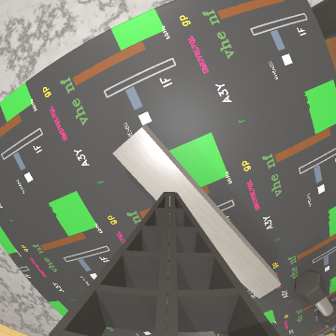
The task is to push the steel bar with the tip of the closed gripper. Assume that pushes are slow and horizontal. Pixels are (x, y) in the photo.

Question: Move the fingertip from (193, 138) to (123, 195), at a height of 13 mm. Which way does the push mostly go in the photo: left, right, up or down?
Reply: left

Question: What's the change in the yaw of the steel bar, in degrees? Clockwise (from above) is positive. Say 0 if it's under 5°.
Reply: -25
